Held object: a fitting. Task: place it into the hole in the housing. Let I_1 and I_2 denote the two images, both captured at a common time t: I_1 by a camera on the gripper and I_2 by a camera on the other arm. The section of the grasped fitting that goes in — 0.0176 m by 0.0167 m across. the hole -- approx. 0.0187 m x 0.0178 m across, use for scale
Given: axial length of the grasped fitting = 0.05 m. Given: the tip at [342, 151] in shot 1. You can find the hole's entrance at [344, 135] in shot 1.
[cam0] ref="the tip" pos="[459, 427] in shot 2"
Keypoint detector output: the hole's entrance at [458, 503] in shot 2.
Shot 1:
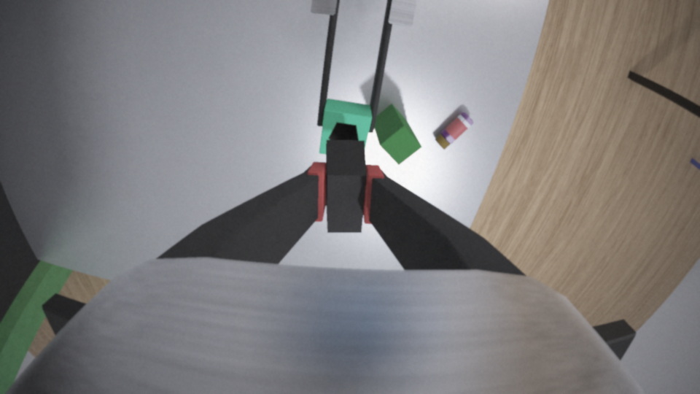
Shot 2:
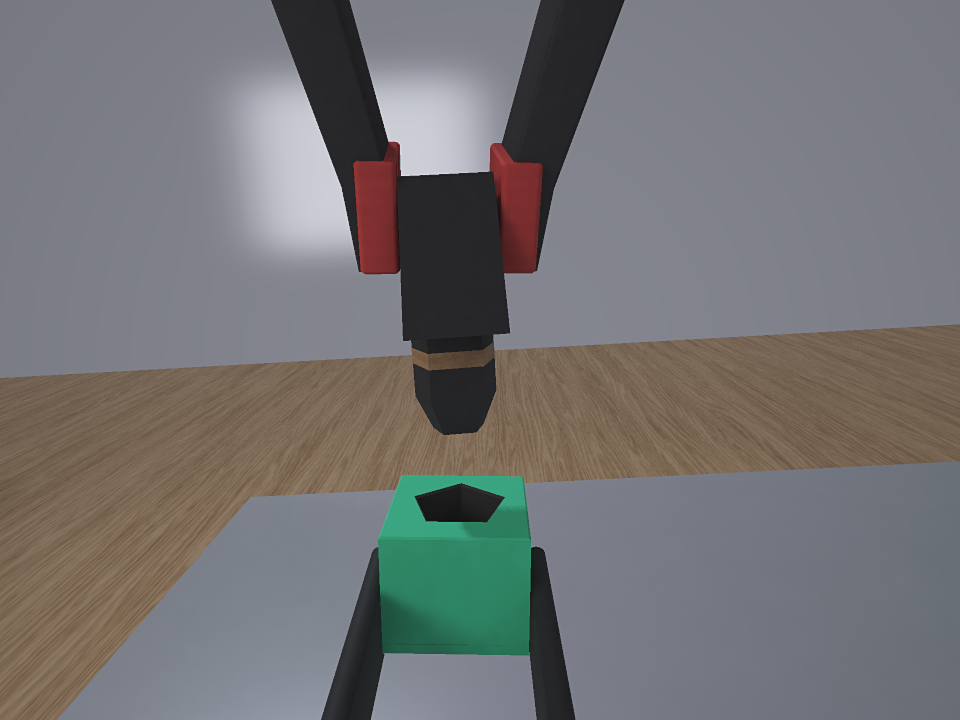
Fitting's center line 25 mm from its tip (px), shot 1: [344, 175]
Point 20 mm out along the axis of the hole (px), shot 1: [343, 149]
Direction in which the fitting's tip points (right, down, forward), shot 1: [-0.04, -0.60, 0.80]
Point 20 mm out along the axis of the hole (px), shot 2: [458, 413]
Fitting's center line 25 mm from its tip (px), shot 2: [451, 311]
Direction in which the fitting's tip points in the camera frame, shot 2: [0.06, 0.98, 0.17]
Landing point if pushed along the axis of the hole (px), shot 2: [459, 496]
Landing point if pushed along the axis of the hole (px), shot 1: [343, 141]
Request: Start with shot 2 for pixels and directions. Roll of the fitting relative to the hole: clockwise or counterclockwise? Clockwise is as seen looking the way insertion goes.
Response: Counterclockwise
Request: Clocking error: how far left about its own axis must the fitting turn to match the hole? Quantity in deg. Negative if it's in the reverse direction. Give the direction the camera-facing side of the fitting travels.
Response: 7
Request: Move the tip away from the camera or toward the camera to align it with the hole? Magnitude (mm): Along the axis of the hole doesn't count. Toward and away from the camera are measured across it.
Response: 4 mm toward
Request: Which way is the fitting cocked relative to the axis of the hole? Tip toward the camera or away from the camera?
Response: Toward
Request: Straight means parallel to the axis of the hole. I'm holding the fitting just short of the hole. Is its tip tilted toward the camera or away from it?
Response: Toward the camera.
